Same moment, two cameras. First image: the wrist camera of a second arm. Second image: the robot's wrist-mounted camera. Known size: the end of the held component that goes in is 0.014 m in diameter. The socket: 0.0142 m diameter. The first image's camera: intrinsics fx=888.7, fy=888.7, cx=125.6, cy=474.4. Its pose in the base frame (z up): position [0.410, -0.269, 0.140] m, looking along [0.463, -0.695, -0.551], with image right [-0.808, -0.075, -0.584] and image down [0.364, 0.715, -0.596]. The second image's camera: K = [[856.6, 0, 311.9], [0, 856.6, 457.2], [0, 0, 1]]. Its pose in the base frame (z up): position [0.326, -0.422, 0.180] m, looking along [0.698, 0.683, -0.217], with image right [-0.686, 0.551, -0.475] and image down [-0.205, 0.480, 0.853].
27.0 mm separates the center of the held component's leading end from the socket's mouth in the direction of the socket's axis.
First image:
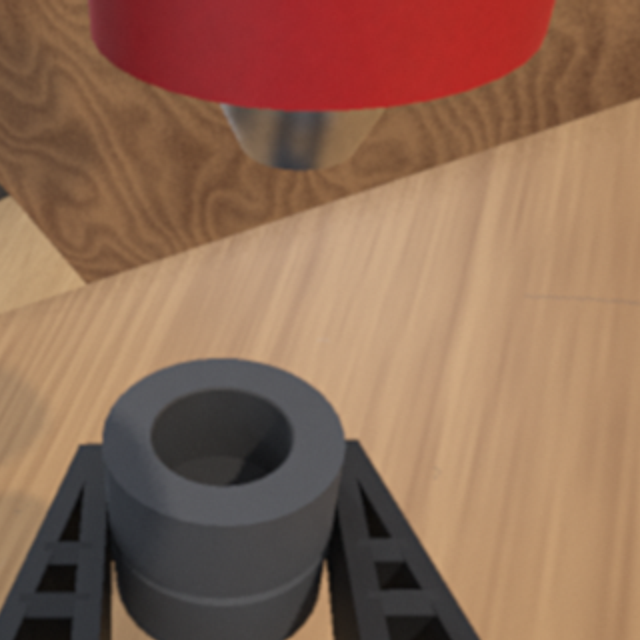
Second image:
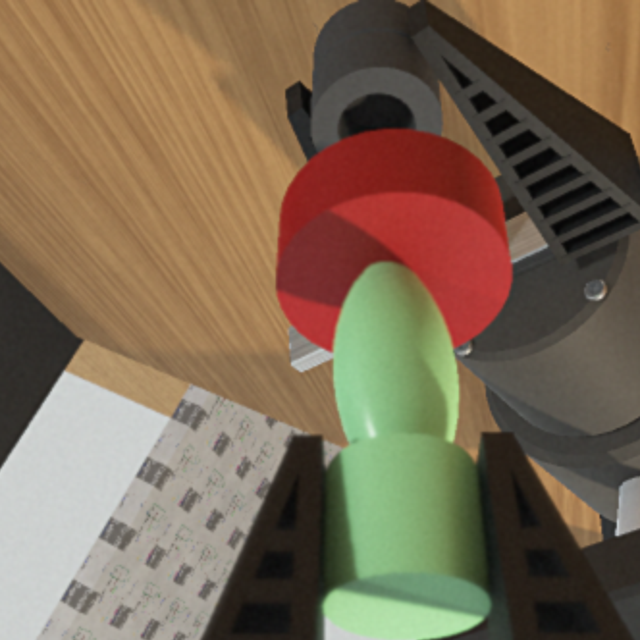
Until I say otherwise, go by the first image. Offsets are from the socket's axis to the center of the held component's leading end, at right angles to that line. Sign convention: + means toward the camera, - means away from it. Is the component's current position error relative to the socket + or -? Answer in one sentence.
The error is -.

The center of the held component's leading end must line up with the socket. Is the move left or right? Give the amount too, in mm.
left, 5 mm

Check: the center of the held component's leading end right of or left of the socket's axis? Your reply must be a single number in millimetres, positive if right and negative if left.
5
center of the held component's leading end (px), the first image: (298, 143)
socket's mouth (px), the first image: (222, 433)
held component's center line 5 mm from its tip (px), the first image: (304, 83)
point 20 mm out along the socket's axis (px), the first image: (228, 263)
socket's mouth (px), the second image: (376, 128)
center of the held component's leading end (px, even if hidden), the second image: (387, 181)
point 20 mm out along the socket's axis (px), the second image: (378, 200)
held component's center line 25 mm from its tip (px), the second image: (392, 295)
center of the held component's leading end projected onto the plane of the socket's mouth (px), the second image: (383, 82)
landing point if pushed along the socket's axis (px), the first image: (276, 386)

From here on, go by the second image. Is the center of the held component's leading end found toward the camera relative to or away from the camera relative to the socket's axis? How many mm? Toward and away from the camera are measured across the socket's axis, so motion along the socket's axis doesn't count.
toward, 9 mm

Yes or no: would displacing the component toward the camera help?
No
